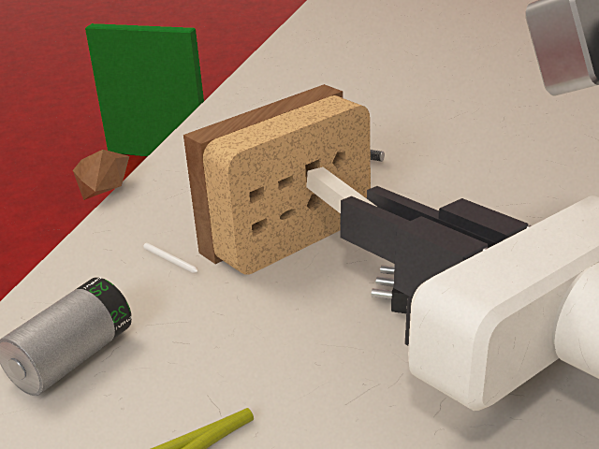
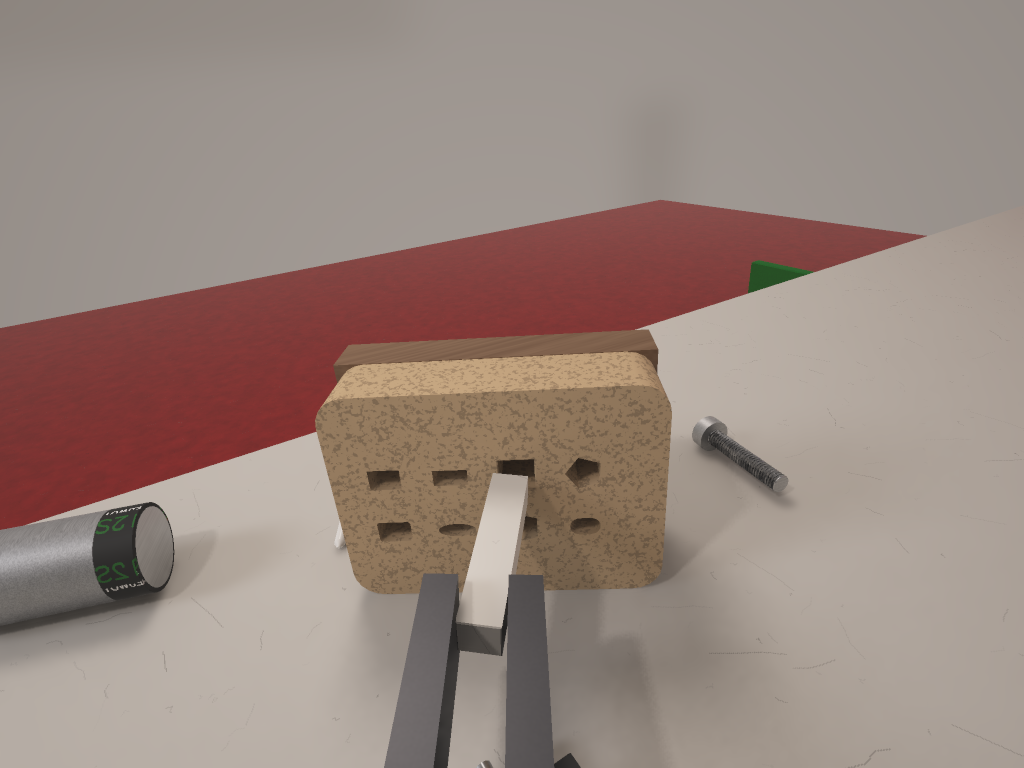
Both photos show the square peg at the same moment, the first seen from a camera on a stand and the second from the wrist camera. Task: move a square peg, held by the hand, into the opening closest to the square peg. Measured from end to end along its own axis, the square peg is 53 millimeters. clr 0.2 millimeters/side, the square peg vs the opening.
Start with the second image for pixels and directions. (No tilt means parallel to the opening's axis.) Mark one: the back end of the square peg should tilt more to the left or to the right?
right
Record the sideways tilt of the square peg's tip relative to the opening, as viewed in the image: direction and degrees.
Right, 6°
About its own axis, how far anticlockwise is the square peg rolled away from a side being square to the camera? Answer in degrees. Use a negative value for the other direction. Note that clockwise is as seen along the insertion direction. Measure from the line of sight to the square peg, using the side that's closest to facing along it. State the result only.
9
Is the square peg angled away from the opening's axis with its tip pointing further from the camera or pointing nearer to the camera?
Nearer
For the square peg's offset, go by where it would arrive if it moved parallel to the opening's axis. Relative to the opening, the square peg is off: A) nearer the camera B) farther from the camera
B
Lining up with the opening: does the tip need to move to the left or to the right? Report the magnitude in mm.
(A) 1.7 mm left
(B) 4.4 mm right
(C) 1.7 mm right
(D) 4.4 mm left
C
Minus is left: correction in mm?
1.7 mm
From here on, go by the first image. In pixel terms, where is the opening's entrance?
[313, 170]
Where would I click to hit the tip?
[314, 176]
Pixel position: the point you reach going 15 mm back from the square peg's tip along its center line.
[329, 187]
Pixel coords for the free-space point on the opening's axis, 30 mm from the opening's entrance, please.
[347, 187]
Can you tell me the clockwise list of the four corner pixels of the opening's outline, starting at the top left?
[305, 165], [320, 159], [320, 176], [306, 182]
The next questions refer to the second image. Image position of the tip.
[510, 487]
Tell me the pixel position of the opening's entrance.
[516, 475]
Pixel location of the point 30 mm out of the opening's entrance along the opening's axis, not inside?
[513, 542]
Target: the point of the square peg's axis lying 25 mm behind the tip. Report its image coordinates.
[497, 549]
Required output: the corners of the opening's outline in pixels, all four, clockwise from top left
[497, 461], [533, 460], [535, 489], [500, 490]
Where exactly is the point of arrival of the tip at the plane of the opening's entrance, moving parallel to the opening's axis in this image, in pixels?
[510, 481]
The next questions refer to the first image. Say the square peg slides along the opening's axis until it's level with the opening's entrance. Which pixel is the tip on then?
[311, 175]
